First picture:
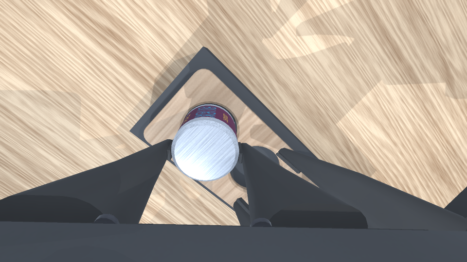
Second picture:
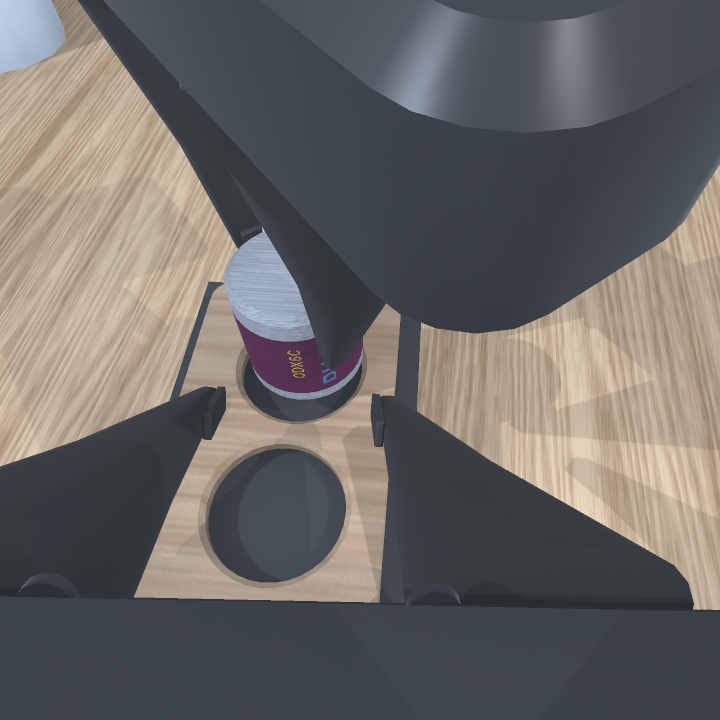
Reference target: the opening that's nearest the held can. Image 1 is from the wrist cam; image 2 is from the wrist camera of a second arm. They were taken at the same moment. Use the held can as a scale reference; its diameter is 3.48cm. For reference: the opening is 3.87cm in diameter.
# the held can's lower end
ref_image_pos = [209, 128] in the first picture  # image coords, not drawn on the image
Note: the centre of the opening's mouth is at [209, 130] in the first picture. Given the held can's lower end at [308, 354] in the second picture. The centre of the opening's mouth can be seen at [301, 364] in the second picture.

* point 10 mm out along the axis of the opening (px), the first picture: [208, 136]
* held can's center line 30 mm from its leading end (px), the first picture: [206, 146]
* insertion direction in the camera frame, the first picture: [-0.05, -0.34, 0.94]
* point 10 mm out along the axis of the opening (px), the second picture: [297, 347]
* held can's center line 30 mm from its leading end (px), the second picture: [296, 292]
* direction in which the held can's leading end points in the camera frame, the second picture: [0.02, 0.54, 0.84]
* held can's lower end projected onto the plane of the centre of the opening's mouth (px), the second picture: [309, 360]
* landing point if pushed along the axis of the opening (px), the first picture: [209, 127]

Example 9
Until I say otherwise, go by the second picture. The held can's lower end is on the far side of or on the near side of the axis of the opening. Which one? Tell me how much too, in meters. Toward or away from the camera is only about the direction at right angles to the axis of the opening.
far side, 0.0011 m

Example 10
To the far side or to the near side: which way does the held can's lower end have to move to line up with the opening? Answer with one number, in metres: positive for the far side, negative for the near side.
-0.0011

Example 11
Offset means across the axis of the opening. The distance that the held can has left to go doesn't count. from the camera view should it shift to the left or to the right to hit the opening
to the left

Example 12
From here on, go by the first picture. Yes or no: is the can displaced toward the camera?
Yes

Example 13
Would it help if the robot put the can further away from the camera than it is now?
Yes
